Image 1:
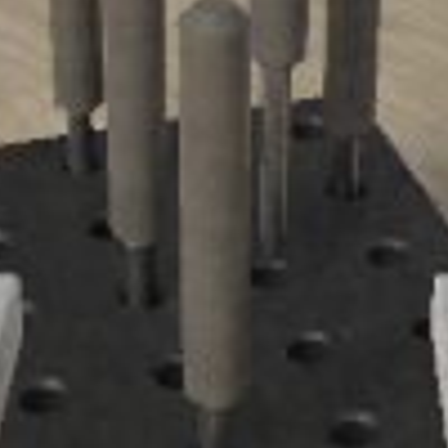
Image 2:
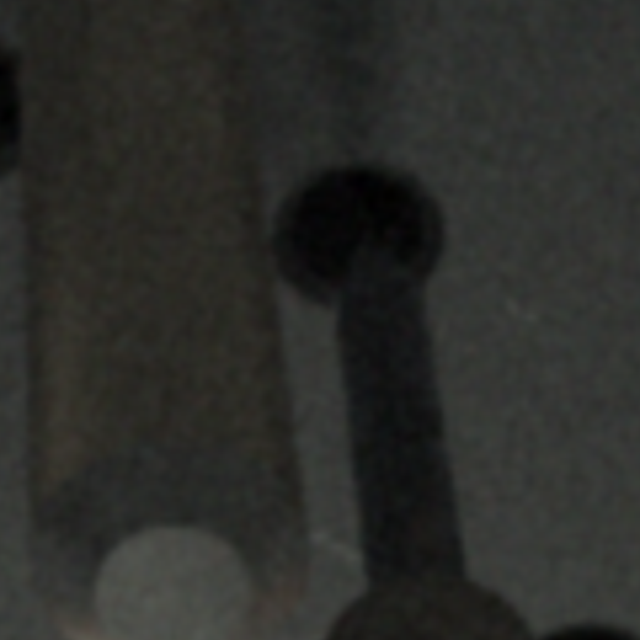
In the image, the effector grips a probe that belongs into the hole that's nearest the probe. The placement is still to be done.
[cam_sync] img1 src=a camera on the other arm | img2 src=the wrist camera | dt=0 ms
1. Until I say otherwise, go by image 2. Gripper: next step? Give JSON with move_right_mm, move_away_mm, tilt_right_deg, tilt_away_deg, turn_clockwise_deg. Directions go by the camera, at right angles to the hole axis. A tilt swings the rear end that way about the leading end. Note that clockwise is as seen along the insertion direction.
{"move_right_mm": -0.6, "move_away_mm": 0.6, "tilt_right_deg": 1, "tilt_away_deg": 2, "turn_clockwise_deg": 0}
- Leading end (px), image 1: (272, 264)
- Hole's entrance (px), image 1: (267, 273)
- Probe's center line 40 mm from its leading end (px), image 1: (278, 40)
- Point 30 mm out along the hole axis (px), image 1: (269, 111)
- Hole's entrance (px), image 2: (358, 237)
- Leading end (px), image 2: (370, 239)
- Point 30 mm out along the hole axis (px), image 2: (416, 576)
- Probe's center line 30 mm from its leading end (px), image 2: (414, 566)
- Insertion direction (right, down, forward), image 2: [0.00, -0.38, 0.93]
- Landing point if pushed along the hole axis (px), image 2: (367, 223)
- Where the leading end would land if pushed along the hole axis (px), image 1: (272, 272)
